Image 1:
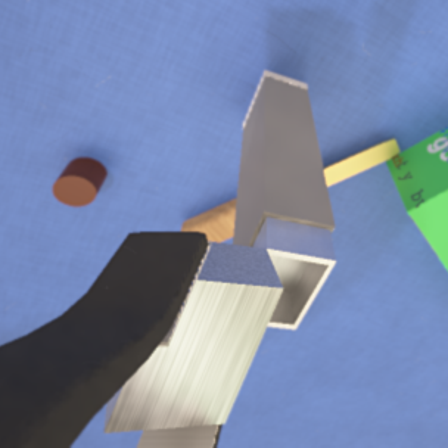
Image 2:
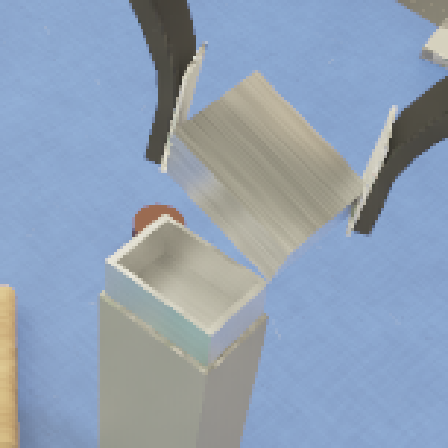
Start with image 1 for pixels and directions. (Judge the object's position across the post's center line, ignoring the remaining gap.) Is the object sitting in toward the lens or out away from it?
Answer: in

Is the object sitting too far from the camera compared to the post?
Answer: No

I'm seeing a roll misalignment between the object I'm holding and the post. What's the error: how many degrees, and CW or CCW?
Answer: 4° CW

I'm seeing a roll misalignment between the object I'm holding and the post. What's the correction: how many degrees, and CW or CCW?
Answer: 4° CCW

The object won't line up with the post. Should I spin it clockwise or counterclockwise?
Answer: Spin it 4° counterclockwise.

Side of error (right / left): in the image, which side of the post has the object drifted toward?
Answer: Left

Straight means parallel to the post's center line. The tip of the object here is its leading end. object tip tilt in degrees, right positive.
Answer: -13

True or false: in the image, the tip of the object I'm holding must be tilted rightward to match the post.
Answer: True

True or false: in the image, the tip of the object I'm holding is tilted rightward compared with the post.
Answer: False

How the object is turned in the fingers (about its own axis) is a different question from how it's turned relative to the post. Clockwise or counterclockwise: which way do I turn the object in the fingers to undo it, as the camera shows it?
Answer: counterclockwise

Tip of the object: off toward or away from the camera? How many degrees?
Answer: Away, 14°
